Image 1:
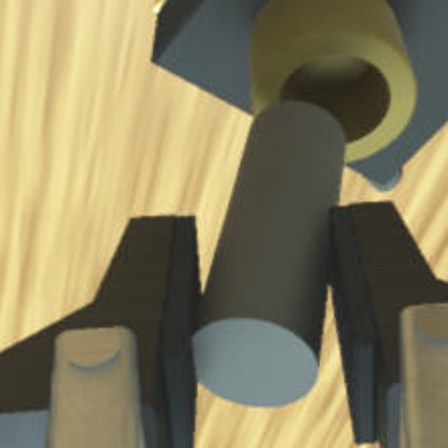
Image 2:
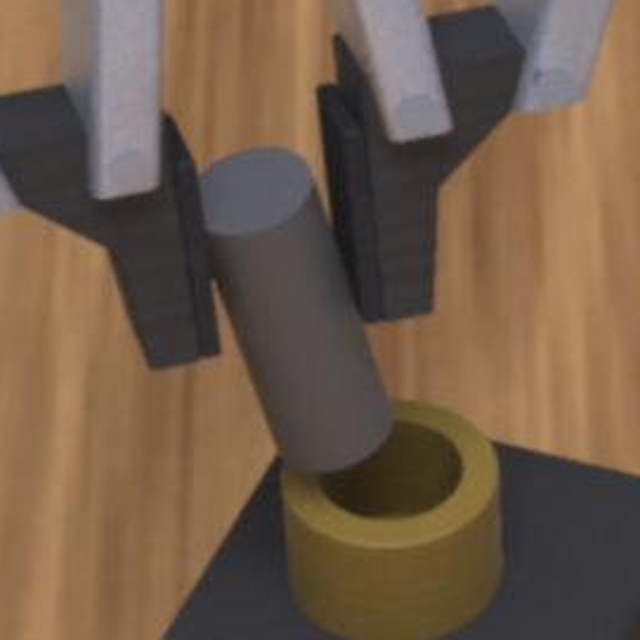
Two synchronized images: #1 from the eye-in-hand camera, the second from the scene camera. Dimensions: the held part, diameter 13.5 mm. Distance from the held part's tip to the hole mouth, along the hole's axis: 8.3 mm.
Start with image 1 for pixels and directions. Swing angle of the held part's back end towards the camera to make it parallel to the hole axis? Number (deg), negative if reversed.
-2

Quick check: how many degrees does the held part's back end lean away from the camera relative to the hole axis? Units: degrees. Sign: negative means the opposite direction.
-2

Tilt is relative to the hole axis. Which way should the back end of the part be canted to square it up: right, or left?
It should be canted right.

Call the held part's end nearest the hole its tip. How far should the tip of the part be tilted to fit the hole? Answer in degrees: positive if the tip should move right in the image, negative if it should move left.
-11°
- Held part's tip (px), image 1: [297, 141]
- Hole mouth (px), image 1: [334, 101]
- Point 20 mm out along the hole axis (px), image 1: [351, 197]
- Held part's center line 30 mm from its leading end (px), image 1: [261, 317]
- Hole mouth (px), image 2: [390, 469]
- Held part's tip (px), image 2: [333, 427]
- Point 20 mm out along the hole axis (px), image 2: [382, 336]
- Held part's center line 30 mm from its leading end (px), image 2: [264, 230]
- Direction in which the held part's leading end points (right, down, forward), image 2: [0.13, 0.70, 0.70]
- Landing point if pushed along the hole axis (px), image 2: [337, 481]
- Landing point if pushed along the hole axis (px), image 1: [293, 104]

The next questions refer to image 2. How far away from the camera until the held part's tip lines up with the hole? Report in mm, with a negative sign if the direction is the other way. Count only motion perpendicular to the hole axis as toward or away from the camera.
+1

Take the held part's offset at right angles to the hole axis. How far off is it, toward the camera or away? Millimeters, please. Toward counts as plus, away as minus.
+1 mm

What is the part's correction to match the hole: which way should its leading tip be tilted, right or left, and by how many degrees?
Left, 11 degrees

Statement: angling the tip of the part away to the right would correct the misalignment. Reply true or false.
false
